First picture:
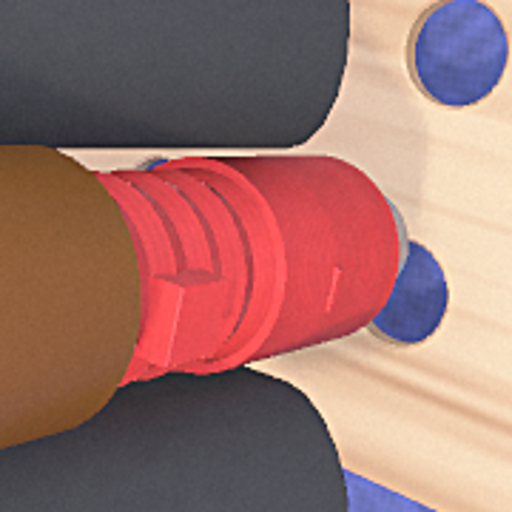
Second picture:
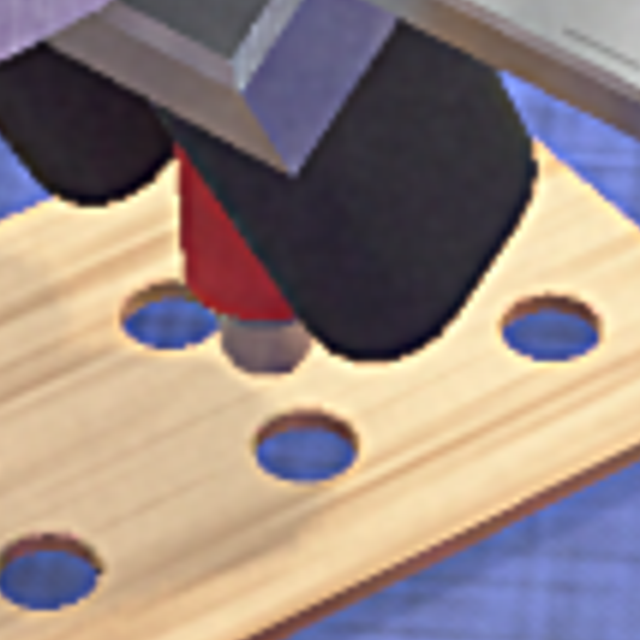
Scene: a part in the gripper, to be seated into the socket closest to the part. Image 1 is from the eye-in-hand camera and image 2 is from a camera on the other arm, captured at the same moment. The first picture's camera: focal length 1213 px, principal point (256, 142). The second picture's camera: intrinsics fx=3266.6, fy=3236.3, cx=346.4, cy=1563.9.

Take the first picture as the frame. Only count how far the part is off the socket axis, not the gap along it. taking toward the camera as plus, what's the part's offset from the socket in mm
+1.8 mm

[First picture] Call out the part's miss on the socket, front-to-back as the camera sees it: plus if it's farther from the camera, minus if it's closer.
-1.8 mm

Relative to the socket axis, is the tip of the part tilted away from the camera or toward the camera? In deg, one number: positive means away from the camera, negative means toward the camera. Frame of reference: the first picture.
0.0
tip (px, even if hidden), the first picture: (369, 239)
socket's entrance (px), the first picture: (396, 292)
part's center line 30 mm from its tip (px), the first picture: (106, 277)
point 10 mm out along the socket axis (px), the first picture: (333, 306)
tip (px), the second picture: (267, 350)
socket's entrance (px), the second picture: (305, 444)
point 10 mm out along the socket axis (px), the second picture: (303, 340)
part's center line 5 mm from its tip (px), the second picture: (265, 297)
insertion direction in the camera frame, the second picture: [0.00, 0.50, 0.86]
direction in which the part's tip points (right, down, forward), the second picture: [0.00, 0.50, 0.86]
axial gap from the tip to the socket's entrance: 6.1 mm
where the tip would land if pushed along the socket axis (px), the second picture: (269, 413)
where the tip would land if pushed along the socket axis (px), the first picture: (406, 234)
